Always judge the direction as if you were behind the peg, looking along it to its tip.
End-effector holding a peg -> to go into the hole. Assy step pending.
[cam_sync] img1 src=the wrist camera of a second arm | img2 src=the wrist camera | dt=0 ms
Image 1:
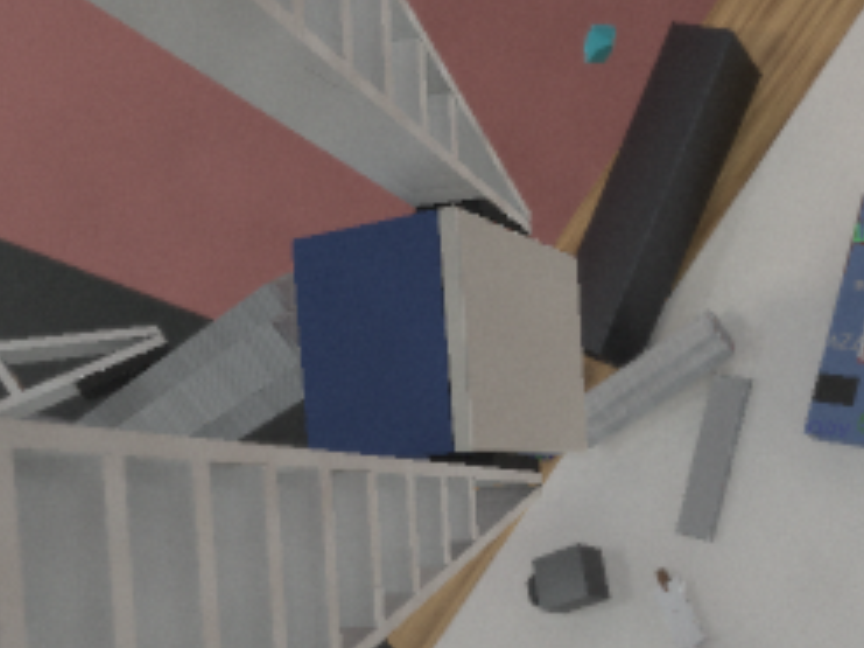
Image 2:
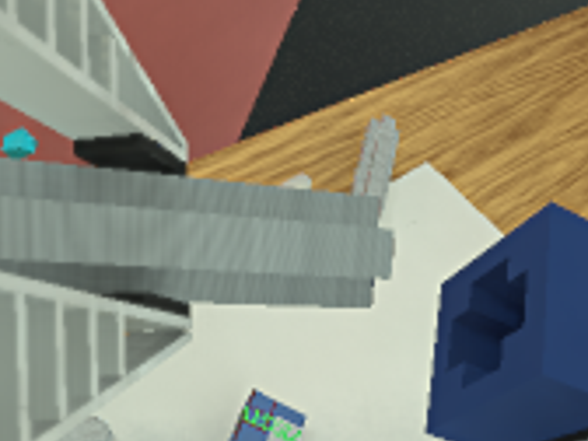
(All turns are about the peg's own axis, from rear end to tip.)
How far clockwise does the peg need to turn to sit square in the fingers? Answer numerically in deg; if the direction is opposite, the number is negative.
-11
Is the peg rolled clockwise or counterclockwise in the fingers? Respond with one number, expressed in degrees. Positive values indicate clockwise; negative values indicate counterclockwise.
11
